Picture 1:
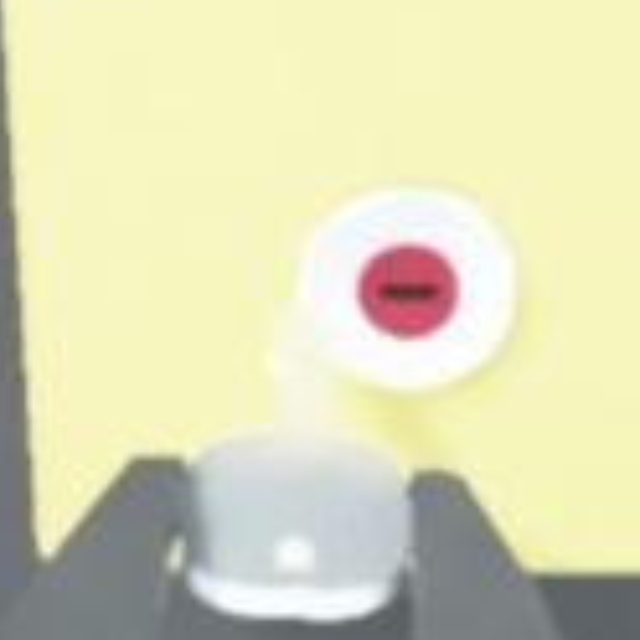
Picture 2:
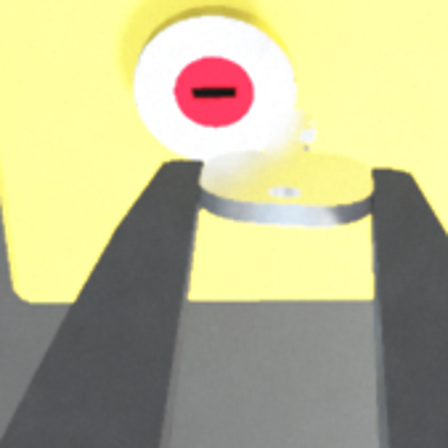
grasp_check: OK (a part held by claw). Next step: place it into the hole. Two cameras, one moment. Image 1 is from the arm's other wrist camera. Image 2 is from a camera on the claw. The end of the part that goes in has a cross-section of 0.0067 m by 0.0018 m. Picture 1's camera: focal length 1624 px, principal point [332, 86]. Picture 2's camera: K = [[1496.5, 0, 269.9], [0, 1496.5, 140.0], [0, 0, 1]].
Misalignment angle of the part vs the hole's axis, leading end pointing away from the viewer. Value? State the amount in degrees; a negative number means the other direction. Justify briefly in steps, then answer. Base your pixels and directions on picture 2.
Leading end at [294, 116]
30 mm back along its center line: [287, 180]
If it were straight, that would be at [290, 225]
The difference has a component of 41.5 px toward the viewer
At about 6.61 px/mm, that's 41.5 / 6.61 = 6.3 mm
Its tail end leans asin(6.3 / 30) = 12° that way, so its leading end points away from the viewer
Final answer: +12
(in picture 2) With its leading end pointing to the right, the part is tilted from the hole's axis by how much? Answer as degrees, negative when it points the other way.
+2
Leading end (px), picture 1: [300, 312]
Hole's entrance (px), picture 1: [408, 292]
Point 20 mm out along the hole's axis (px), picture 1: [415, 368]
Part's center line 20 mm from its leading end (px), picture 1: [297, 430]
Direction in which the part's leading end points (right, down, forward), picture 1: [0.00, -0.47, 0.88]
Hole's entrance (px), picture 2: [214, 92]
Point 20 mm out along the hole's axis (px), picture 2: [204, 158]
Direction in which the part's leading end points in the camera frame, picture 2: [0.05, -0.29, 0.96]
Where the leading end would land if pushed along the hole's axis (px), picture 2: [295, 94]
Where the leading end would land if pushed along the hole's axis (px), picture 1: [302, 288]
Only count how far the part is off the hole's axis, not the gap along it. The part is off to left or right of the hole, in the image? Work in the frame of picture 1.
Left
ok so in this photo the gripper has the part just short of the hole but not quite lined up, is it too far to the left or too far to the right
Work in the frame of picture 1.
too far to the left
